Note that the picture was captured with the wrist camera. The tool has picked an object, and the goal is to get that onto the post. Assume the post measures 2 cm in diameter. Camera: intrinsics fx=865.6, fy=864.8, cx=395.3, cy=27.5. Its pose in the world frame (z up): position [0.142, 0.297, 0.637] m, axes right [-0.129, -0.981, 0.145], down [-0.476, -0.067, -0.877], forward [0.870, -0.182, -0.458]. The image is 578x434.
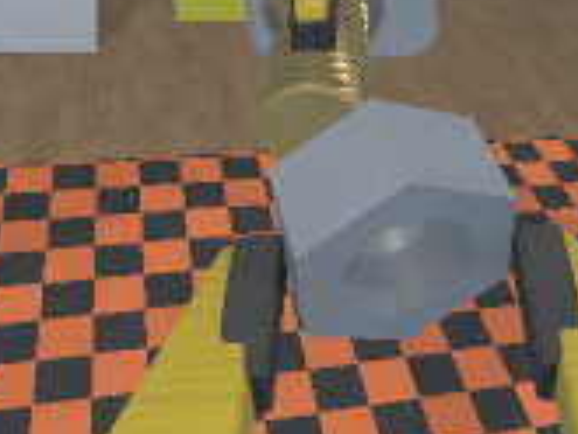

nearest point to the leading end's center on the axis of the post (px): (306, 199)

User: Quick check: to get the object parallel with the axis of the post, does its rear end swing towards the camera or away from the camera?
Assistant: towards
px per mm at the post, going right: 5.7
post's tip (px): (312, 131)

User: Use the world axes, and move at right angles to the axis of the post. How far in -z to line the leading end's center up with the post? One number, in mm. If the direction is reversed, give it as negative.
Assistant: 5.0
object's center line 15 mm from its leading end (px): (405, 257)
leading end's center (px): (373, 182)

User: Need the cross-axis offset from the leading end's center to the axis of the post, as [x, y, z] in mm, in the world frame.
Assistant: [1.3, 10.1, -5.0]
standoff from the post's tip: 17.2 mm
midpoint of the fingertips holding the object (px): (398, 247)

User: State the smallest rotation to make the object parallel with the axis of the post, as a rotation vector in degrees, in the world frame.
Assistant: [2, 4, -18]
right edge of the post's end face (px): (363, 133)

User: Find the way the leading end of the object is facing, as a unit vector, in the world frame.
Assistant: [0.97, 0.22, 0.14]
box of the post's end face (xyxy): [260, 90, 363, 170]
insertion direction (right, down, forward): [-0.03, -0.53, 0.85]
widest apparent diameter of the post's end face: 103 px
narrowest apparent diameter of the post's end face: 80 px
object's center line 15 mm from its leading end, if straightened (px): (374, 253)
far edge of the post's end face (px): (311, 170)
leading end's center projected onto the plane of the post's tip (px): (373, 115)

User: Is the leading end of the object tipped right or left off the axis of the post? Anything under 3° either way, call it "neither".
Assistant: left

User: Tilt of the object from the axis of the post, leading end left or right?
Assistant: left

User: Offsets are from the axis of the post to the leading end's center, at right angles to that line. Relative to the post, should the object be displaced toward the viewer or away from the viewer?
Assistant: Away from the viewer

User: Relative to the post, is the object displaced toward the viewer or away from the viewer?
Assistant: Toward the viewer
